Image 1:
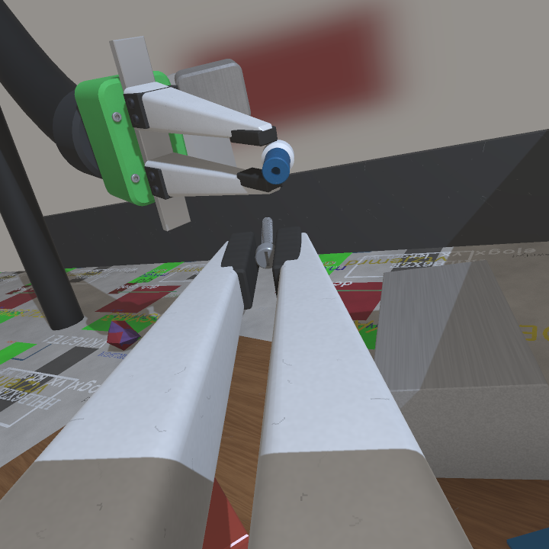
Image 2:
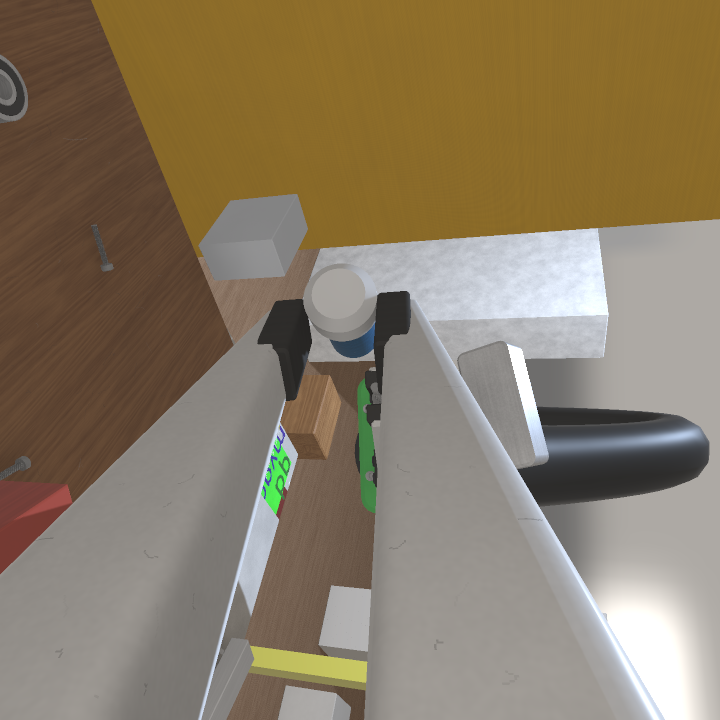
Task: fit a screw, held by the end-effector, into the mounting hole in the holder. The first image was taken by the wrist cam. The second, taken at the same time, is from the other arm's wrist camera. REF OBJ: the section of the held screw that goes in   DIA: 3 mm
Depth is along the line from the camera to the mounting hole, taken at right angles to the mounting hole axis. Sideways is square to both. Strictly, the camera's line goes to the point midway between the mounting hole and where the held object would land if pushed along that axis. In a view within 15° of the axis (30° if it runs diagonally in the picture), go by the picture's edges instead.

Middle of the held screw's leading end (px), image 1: x=267, y=221
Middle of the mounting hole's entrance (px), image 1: x=275, y=171
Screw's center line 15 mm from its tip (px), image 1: x=267, y=244
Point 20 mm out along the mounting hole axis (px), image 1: x=273, y=188
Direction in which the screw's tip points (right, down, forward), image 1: [-0.02, -0.49, 0.87]
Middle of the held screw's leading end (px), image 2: x=375, y=387
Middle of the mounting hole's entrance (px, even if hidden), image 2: x=354, y=335
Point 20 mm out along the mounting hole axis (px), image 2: x=364, y=360
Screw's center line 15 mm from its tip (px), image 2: x=379, y=394
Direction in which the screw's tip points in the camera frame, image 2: [-0.10, -0.21, -0.97]
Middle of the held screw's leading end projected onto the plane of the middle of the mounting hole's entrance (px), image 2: x=355, y=335
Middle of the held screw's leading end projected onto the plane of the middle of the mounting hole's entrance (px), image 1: x=275, y=170
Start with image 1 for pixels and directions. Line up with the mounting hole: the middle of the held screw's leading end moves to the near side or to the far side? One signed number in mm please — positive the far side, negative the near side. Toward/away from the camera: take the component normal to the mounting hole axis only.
0.2
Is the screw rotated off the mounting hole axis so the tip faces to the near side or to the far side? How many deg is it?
1° to the far side
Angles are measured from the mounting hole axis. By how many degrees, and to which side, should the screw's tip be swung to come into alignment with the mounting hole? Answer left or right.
3 degrees, right
